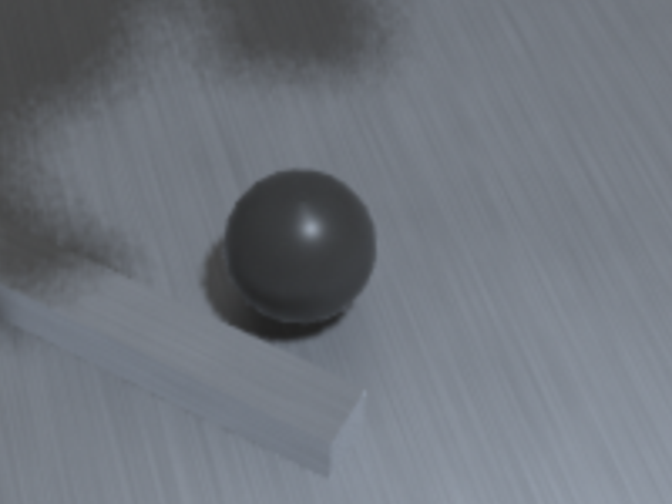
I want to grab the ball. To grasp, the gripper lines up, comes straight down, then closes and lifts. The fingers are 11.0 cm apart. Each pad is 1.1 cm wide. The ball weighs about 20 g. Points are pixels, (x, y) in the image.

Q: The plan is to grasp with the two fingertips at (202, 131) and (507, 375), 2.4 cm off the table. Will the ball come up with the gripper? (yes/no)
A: yes
